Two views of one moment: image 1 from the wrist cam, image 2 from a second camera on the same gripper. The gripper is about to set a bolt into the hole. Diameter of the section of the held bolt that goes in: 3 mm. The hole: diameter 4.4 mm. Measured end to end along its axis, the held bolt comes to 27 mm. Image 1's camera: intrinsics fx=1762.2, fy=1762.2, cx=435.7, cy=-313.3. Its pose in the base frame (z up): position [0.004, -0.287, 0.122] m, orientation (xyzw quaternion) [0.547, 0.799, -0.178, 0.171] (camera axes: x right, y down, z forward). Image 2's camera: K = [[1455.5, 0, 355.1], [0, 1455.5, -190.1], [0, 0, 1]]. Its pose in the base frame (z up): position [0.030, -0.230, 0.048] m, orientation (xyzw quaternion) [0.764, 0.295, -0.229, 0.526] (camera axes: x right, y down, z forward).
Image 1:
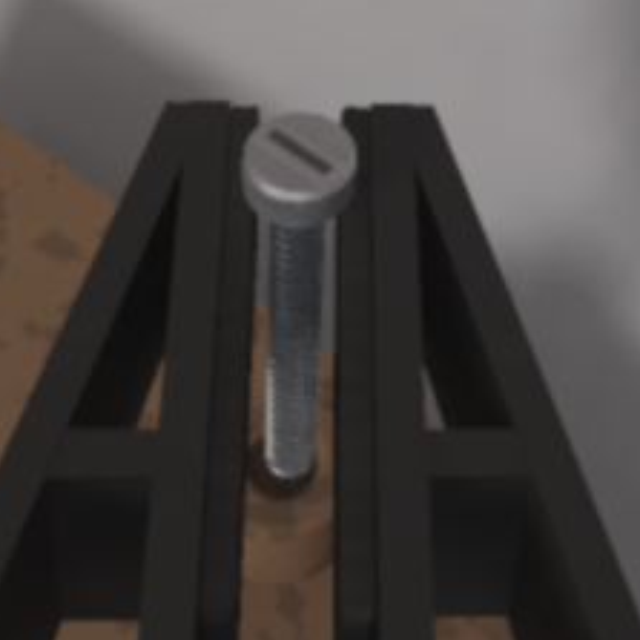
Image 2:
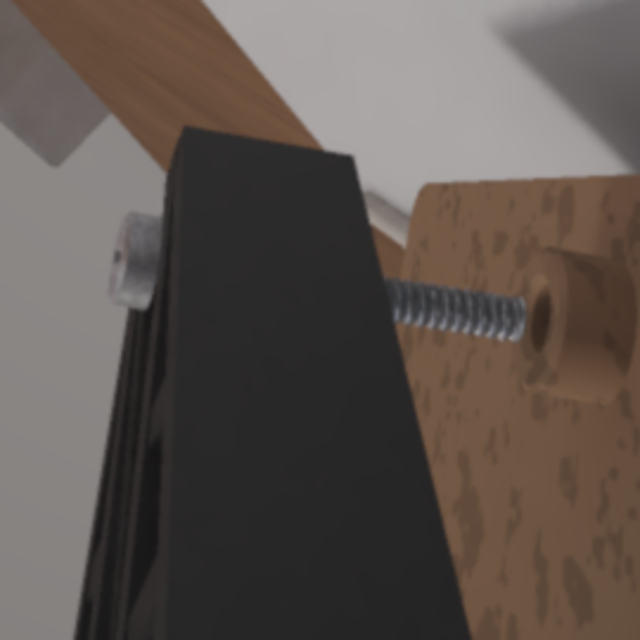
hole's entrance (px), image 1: (281, 457)
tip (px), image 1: (289, 456)
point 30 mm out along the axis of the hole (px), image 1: (288, 104)
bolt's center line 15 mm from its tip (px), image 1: (295, 301)
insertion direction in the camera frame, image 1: [-0.06, 0.84, 0.55]
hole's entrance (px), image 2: (534, 317)
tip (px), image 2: (520, 320)
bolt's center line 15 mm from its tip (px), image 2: (304, 286)
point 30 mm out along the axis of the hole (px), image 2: (96, 235)
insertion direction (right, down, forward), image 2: [0.96, 0.23, 0.17]
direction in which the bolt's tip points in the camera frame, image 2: [0.95, 0.22, 0.21]
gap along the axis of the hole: 0.13 cm
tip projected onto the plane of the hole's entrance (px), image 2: (538, 323)
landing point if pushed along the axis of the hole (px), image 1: (289, 469)
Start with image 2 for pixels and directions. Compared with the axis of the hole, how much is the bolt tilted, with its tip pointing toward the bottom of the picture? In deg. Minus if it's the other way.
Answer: -1
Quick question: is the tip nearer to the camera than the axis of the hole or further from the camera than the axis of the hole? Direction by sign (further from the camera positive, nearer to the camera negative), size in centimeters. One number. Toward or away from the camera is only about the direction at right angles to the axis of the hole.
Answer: -0.09
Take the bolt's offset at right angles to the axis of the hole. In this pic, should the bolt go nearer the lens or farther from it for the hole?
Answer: Farther
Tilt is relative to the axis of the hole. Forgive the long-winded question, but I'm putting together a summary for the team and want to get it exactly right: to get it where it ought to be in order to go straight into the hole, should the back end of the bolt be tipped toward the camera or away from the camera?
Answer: Away
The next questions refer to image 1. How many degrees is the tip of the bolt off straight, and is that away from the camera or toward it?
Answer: 2°, away from the camera
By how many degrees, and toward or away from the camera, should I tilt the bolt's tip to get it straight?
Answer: 2 degrees, toward the camera.
